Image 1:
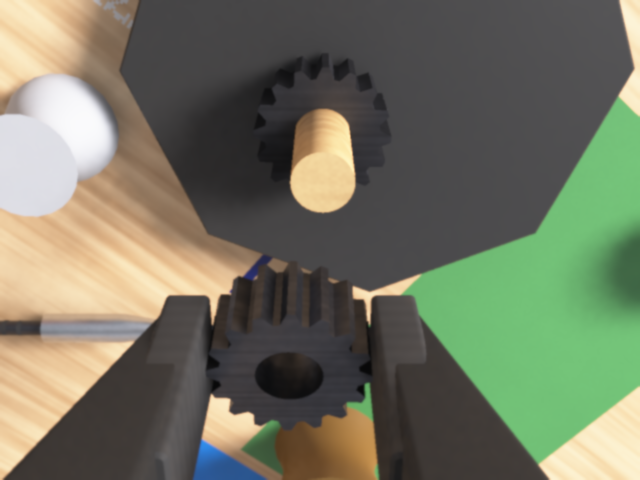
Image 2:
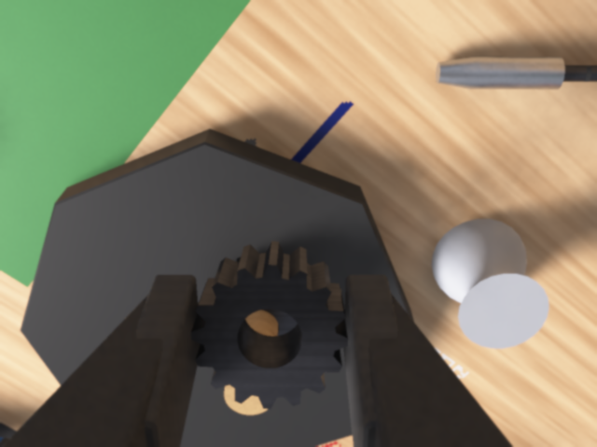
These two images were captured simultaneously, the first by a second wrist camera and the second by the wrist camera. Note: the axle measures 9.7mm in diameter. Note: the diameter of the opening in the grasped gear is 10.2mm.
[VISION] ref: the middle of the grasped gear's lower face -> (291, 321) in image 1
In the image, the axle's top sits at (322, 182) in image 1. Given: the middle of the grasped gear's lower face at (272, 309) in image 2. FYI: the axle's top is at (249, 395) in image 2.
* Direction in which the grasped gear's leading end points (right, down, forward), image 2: [0.00, -0.27, 0.96]
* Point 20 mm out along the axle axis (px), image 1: (323, 242)
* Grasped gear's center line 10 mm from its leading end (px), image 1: (289, 367)
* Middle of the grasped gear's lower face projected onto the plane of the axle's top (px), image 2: (273, 297)
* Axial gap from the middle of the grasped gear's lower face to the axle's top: 4 mm
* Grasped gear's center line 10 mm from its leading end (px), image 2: (270, 334)
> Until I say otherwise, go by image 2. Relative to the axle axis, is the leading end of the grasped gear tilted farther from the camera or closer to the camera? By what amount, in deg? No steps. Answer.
Farther, 10 degrees
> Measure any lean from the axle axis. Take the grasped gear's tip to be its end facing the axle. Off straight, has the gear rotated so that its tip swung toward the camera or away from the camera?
Away from the camera
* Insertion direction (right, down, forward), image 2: [0.00, -0.44, 0.90]
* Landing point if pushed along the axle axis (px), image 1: (292, 309)
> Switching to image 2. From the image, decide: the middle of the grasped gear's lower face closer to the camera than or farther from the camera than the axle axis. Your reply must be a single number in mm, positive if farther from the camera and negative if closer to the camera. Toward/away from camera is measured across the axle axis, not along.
-23
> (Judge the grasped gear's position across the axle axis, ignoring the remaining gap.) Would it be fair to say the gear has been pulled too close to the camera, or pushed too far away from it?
pulled
